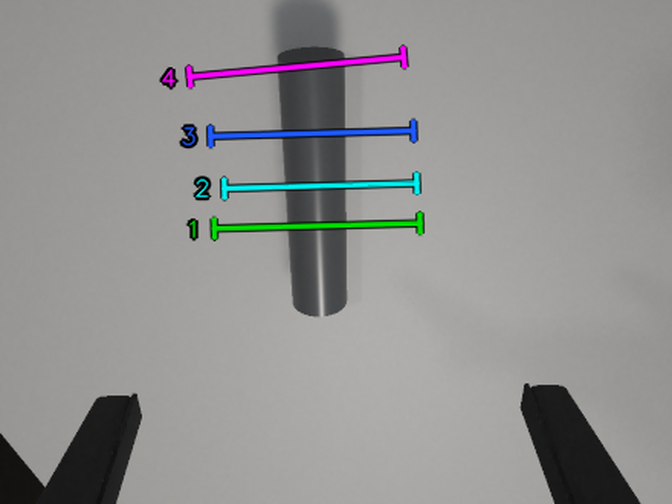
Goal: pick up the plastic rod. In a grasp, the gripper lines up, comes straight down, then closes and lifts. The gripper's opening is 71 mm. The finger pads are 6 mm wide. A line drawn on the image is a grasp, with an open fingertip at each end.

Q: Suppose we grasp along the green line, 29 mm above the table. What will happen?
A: The fingers miss it, and close on air.
